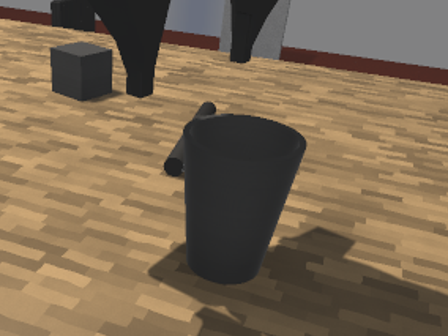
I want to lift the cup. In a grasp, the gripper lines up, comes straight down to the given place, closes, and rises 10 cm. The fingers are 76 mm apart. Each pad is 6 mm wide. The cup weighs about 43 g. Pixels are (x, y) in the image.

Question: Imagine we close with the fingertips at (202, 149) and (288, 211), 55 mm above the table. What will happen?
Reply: It's held firmly, and lifts cleanly.
